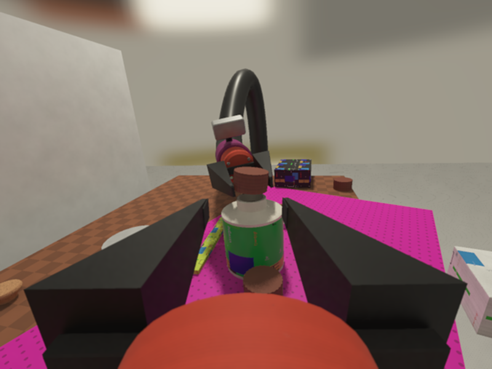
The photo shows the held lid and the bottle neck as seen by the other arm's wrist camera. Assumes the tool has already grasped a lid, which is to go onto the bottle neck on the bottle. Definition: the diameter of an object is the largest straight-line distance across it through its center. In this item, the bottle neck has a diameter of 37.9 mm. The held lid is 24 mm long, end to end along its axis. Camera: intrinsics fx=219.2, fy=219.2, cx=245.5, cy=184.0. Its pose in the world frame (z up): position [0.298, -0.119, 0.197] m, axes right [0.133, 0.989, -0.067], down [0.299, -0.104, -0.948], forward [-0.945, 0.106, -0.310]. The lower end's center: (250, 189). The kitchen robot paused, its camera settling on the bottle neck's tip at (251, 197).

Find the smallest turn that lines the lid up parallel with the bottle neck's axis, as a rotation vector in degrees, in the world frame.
[8, 1, 0]
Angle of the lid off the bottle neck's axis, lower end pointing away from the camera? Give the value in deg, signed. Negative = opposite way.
-2
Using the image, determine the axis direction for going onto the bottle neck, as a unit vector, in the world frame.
[0.00, 0.00, -1.00]
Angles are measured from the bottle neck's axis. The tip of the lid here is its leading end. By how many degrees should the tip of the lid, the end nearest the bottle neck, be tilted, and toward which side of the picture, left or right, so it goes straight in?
8° to the right
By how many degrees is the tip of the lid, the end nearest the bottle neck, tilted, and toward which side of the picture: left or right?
8° to the left
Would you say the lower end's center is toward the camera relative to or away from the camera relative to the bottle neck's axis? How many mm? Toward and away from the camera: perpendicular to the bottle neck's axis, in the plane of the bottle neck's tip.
Unclear from this view: probably between 1.0 mm away and 16.0 mm away. I'd look again from closer, or from another side.
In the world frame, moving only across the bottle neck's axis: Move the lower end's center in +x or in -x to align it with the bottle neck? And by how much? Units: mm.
Unclear from this view: probably between 2.0 mm +x and 16.0 mm +x. A closer look or another angle would help.
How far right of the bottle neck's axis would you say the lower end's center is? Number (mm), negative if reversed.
-0.9
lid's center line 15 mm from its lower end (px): (250, 177)
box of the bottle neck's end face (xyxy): [236, 192, 265, 202]
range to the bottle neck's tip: 27.7 cm
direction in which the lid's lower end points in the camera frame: [-0.06, 0.96, 0.28]
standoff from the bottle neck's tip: 9.4 mm
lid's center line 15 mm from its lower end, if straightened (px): (249, 177)
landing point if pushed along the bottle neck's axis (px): (250, 195)
